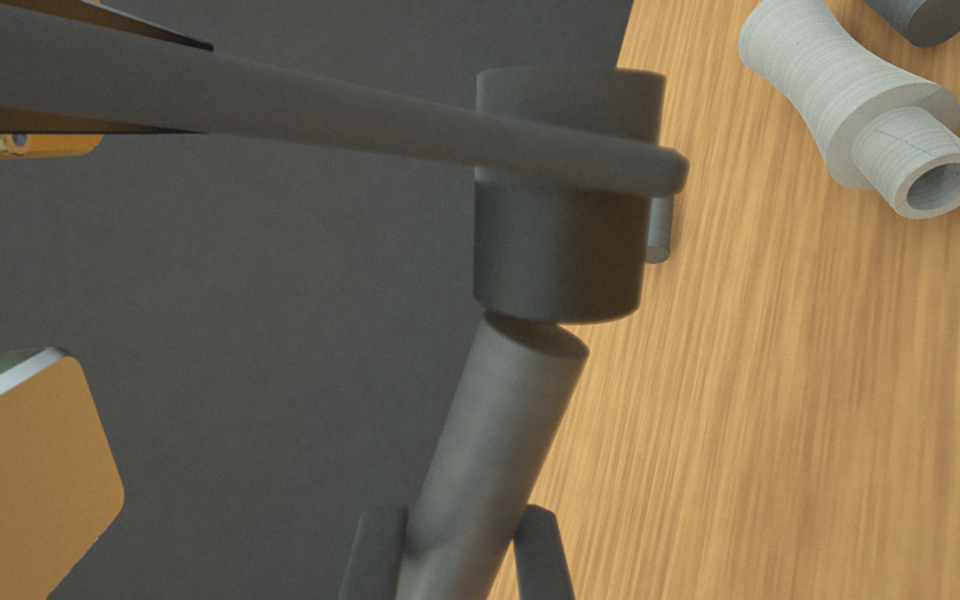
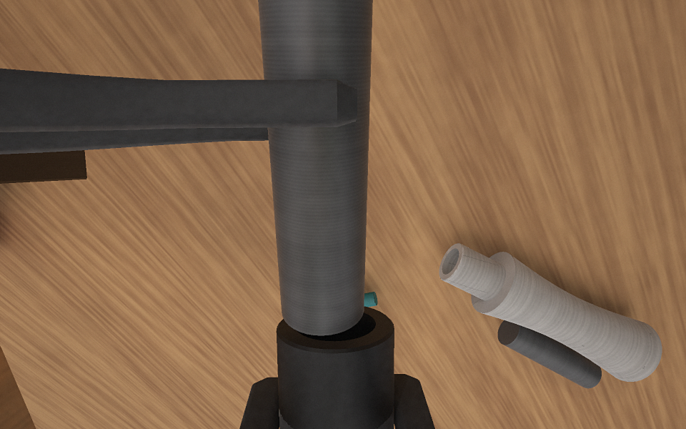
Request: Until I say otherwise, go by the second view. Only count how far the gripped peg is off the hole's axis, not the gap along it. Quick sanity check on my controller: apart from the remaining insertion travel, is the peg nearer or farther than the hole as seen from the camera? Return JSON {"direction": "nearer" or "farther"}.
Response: {"direction": "nearer"}
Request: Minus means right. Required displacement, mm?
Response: -2.0 mm
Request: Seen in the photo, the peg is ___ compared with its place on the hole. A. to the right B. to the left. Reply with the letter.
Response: B
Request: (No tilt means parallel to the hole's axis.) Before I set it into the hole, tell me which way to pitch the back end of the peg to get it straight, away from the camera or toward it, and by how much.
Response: Away from the camera by 17°
